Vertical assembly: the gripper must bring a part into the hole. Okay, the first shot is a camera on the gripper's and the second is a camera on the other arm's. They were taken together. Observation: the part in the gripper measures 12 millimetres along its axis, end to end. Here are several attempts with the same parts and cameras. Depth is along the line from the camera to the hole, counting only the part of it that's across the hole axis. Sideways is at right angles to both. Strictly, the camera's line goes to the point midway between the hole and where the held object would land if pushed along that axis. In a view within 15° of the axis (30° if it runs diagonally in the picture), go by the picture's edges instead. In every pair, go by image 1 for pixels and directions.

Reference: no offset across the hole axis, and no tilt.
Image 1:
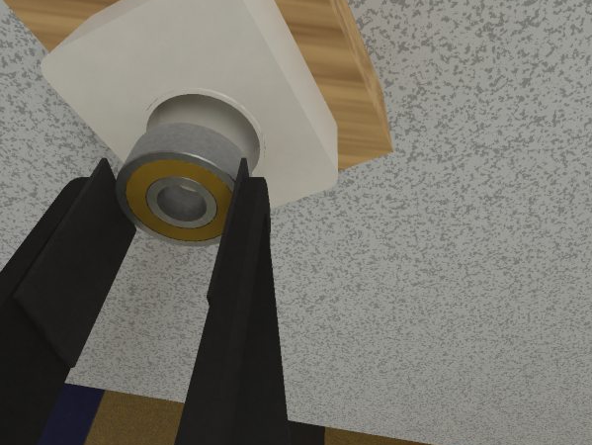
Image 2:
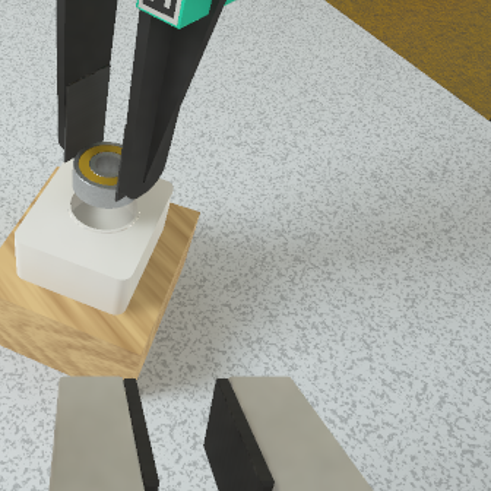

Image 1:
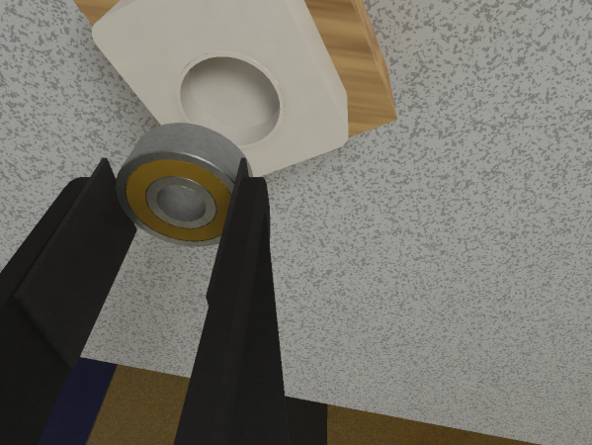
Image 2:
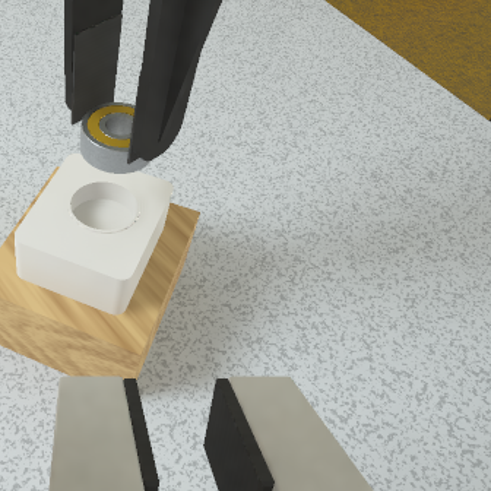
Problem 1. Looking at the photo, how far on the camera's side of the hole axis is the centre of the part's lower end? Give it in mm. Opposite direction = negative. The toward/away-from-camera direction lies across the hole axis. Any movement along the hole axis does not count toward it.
-1.6
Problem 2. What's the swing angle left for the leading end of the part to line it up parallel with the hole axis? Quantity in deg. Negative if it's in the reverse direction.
1

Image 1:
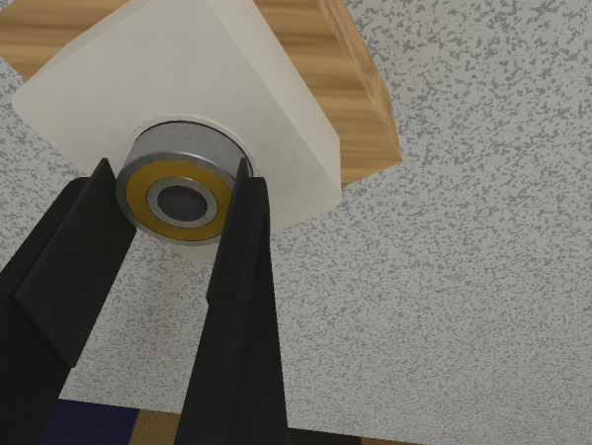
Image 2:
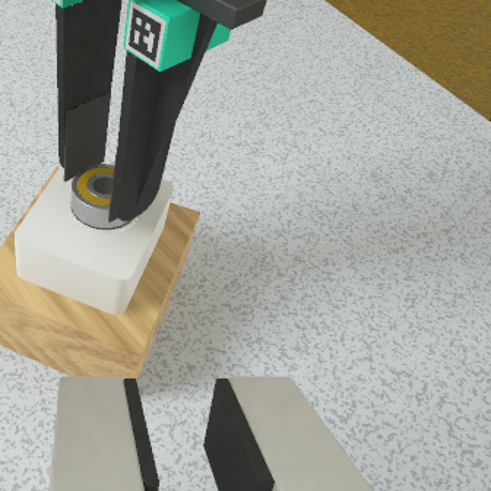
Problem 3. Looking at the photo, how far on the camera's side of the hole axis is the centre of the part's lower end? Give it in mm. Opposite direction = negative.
0.1
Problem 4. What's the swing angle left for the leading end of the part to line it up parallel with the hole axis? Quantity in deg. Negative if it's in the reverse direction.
-2
